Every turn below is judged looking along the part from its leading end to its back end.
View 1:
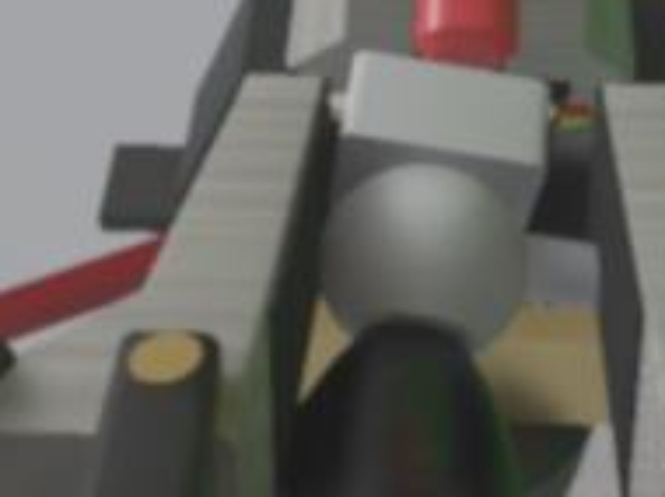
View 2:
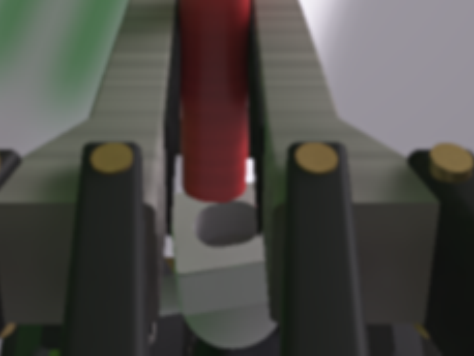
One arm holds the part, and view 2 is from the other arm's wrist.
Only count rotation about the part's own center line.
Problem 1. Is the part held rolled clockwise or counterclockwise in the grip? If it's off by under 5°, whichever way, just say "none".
Counterclockwise
